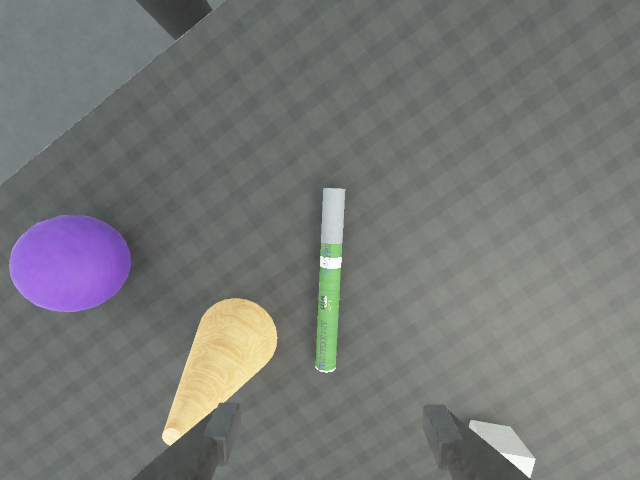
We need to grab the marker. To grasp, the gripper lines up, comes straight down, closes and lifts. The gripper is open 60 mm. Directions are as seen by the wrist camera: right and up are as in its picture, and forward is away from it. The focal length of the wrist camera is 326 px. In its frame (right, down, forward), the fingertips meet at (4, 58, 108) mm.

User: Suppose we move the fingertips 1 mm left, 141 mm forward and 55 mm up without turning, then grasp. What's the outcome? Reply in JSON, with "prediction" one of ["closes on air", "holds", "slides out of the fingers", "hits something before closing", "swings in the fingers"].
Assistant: {"prediction": "holds"}

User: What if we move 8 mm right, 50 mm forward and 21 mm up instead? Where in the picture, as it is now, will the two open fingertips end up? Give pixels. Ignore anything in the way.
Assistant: (281, 316) and (405, 317)

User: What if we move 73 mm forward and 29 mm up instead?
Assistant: (272, 291) and (380, 291)

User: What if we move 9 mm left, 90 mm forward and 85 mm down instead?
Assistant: (262, 475) and (361, 476)

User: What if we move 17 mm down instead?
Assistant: (241, 466) and (422, 469)
